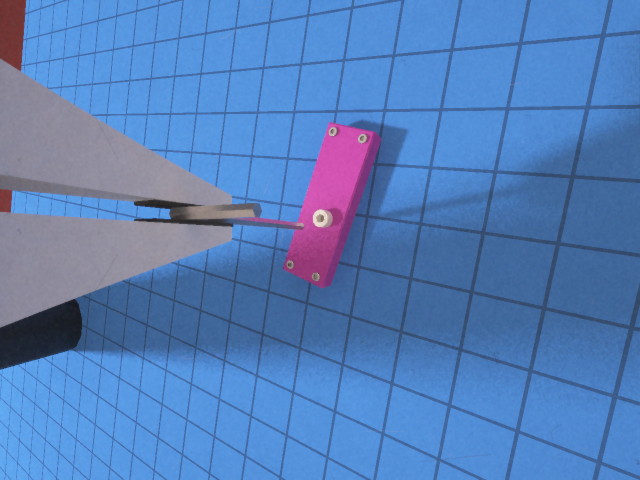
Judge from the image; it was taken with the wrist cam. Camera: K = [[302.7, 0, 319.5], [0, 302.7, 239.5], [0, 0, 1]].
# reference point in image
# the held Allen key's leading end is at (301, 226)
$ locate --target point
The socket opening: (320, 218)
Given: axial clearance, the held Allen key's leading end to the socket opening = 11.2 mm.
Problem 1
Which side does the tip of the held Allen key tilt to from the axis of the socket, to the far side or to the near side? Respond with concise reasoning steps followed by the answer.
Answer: If it were straight, the held Allen key would be seen about 30° from end-on
It's seen about 27° from end-on
Its rear end leans 30 - 27 = 3° to the near side, so its tip points to the far side
So: Far side
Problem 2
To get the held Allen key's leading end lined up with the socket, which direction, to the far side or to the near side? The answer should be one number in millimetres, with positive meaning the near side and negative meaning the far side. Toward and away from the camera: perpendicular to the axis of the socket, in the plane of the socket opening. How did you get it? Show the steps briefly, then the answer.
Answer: Tip at (301, 226), socket at (320, 218)
Gap along the axis ≈ 11.2 mm
Pushed straight in, it lands at (310, 227)
Its miss has a component of 8.5 px to the far side
Scale that way ≈ 1.52 px/mm
Offset = 8.5 / 1.52 = 5.6 mm
So: 5.6
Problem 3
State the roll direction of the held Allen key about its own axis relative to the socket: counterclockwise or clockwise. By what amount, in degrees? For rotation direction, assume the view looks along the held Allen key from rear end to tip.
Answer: Hard to tell from this view: somewhere between 8° clockwise and 27° counterclockwise. I'd look again from closer, or from another side.
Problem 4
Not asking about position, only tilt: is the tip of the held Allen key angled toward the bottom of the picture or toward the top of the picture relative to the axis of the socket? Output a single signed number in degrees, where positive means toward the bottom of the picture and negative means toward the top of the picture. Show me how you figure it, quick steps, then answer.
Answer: Tip at (301, 226)
50 mm back along its center line: (245, 220)
If it were straight, that would be at (240, 222)
The difference has a component of 2.0 px toward the top of the picture
At about 2.46 px/mm, that's 2.0 / 2.46 = 0.8 mm
Its rear end leans asin(0.8 / 50) = 1° that way, so its tip points toward the bottom of the picture
So: 1
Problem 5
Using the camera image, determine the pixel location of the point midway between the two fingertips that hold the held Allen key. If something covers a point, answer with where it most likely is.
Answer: (224, 218)
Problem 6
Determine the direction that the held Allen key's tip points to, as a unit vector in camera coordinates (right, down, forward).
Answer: [0.40, 0.01, 0.92]
